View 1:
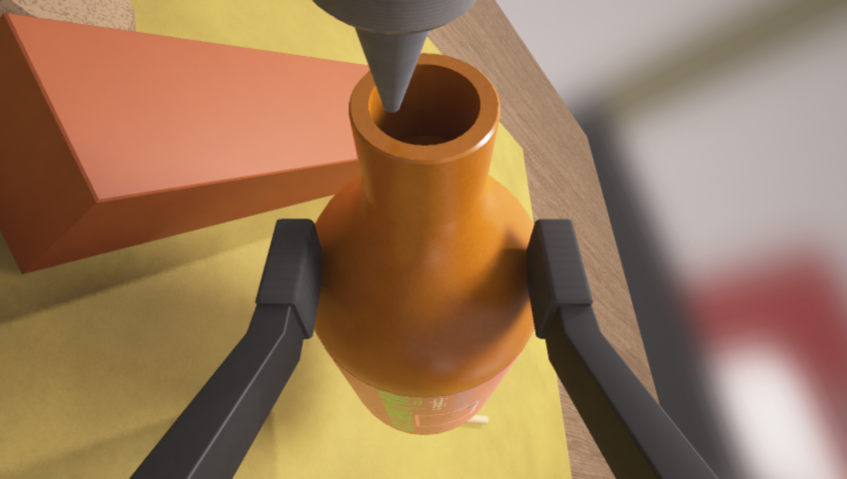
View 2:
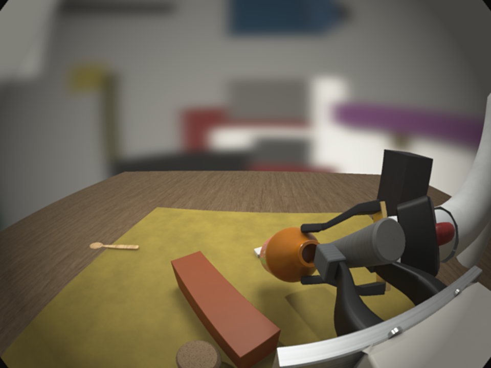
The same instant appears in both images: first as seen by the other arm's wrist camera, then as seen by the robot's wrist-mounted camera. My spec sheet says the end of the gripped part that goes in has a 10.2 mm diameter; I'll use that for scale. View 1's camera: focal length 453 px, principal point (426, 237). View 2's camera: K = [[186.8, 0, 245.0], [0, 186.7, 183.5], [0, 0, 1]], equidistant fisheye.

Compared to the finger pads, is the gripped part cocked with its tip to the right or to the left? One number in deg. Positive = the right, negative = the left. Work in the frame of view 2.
+2
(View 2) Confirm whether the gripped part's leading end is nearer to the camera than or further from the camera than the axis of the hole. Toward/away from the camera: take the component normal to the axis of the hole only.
further
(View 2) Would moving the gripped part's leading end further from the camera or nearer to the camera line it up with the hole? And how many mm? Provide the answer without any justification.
nearer, 4.8 mm
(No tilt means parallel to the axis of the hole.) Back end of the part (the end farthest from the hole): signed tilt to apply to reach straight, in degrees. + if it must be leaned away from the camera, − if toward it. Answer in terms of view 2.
2°
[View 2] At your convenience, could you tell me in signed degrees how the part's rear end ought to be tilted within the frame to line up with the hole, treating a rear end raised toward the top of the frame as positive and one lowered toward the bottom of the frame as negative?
-4°
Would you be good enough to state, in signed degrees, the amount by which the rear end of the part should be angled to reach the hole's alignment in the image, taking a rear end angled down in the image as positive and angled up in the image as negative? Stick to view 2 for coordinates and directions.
+4°
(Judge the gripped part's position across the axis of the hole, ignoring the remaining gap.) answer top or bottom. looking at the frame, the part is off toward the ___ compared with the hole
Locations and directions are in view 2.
bottom
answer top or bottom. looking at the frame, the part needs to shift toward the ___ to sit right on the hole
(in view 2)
top
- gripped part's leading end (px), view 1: (391, 106)
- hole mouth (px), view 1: (424, 102)
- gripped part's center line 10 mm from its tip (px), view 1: (392, 37)
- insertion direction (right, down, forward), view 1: [-0.01, 0.49, 0.87]
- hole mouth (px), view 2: (311, 253)
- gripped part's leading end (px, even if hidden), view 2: (319, 258)
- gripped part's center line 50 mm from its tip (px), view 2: (351, 251)
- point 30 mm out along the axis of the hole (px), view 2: (327, 252)
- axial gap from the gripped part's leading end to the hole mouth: 3.8 mm
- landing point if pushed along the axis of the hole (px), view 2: (317, 258)
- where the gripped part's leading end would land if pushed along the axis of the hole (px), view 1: (393, 127)
